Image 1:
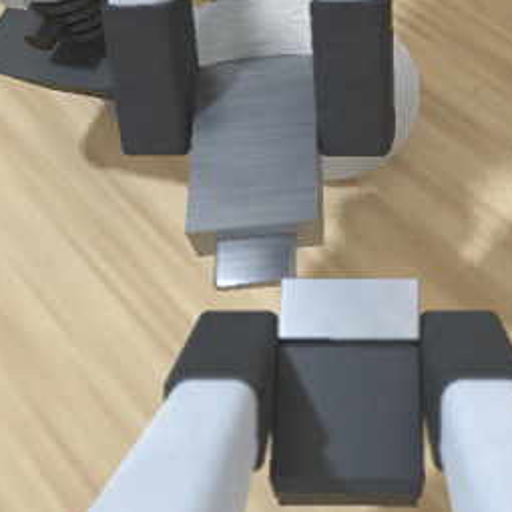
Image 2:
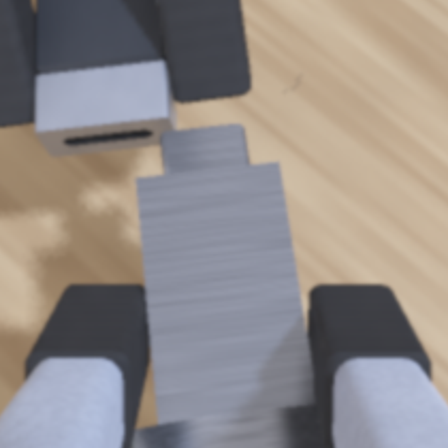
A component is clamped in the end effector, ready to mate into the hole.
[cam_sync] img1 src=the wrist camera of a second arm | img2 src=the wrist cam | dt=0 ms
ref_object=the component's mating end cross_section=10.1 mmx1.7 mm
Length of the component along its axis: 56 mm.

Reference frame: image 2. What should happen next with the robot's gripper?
Tilt the component's tail end 3° to the left, pivoting on its leading end. Turn it 6° anticlockwise, as seen from its tail end. Move the component 11.1 mm to the left and 2.5 mm further from the camera. Then slide it straight in.
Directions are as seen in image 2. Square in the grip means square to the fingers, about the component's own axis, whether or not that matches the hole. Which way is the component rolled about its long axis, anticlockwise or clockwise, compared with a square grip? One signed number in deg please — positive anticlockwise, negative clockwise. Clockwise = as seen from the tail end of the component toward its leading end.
0
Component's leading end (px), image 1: (254, 285)
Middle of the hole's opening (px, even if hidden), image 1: (349, 294)
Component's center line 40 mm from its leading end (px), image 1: (261, 40)
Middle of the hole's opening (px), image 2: (108, 137)
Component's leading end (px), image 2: (202, 130)
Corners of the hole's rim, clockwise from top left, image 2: (61, 138), (150, 128), (154, 137), (66, 146)
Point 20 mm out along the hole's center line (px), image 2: (112, 300)
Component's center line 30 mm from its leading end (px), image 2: (234, 385)
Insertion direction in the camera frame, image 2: [-0.08, -0.92, 0.38]
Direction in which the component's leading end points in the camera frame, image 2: [-0.13, -0.91, 0.39]
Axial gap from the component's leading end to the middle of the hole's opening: 0.7 mm
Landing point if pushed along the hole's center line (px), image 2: (201, 124)
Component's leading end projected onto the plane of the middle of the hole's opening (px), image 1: (254, 290)
